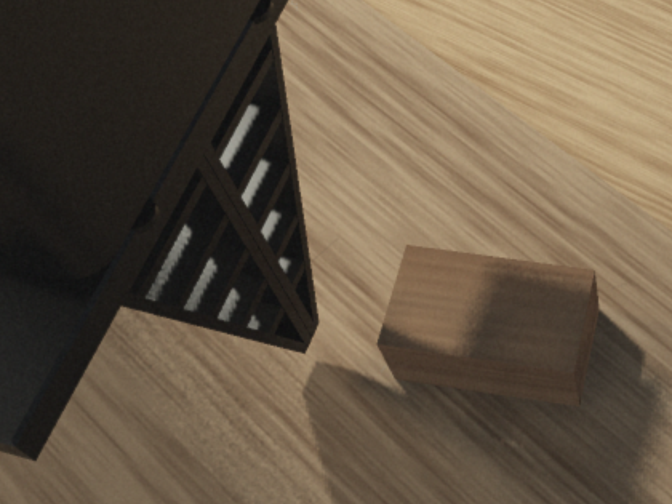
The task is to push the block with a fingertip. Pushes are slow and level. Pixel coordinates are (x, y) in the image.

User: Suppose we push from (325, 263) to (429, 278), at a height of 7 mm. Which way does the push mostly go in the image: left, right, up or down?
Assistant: right

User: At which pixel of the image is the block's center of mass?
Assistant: (493, 325)

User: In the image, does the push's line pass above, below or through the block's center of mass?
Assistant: Above it

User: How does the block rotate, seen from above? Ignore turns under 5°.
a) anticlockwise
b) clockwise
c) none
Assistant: b
